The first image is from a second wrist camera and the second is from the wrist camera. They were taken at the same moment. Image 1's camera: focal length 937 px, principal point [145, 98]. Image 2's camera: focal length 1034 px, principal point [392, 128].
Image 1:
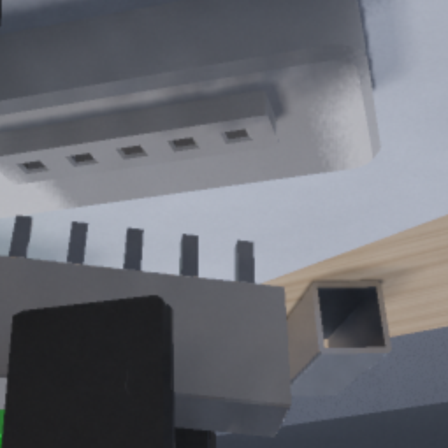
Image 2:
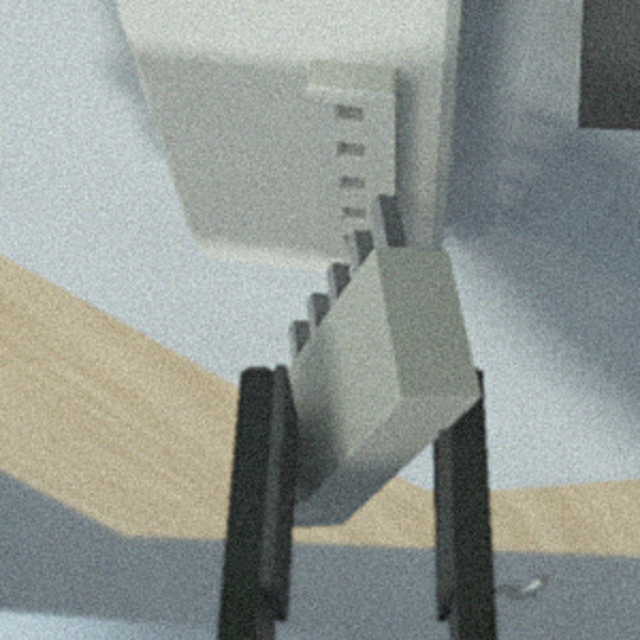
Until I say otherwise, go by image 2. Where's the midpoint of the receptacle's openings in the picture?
[354, 185]
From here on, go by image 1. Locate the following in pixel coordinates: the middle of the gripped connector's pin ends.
[134, 233]
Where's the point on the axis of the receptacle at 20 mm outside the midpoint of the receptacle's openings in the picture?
[136, 281]
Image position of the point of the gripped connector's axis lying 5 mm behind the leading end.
[132, 262]
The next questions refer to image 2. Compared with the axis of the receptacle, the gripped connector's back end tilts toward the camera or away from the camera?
Toward
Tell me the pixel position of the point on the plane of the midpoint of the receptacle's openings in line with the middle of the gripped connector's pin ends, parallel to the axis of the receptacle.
[352, 184]
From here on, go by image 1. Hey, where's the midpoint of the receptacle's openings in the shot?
[132, 152]
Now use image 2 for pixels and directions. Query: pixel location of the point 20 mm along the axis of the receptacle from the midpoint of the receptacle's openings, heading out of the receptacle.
[329, 319]
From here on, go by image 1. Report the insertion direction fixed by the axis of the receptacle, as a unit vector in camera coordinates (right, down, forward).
[-0.03, -0.88, 0.47]
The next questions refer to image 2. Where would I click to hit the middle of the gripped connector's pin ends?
[337, 267]
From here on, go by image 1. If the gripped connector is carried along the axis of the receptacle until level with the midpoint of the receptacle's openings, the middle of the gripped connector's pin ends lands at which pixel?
[132, 152]
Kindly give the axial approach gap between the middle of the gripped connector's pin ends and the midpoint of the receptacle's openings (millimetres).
12.8 mm
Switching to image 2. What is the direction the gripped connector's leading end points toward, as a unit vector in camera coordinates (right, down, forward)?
[-0.16, -0.80, 0.58]
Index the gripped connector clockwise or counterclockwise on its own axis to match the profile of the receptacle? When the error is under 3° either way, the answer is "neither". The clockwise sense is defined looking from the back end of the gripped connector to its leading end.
Counterclockwise
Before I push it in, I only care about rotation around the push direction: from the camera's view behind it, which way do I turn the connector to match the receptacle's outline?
Counterclockwise
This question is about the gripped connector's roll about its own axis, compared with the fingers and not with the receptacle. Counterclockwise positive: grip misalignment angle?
-23°
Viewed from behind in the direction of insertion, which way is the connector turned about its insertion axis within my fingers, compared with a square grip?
Clockwise
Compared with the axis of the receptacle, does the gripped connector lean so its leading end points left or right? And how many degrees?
Left, 17°
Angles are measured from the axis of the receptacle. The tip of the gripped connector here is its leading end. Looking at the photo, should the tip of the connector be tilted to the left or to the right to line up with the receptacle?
To the right.
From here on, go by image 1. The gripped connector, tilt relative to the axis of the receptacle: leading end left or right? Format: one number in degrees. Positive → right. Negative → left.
5
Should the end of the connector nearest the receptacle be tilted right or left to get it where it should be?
left
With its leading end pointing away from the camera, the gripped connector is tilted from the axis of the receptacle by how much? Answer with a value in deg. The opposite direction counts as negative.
16
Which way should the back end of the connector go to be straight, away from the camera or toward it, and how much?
Away from the camera, 16 degrees.
